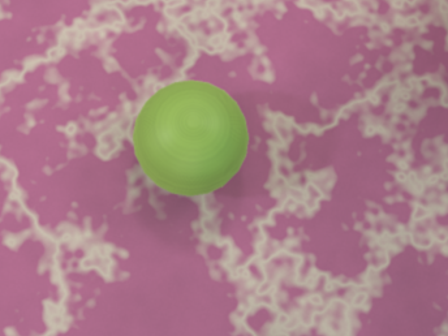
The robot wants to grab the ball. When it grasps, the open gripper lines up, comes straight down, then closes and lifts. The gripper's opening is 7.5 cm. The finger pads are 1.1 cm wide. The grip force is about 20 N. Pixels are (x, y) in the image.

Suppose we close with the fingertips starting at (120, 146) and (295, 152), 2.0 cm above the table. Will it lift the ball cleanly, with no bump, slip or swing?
Yes
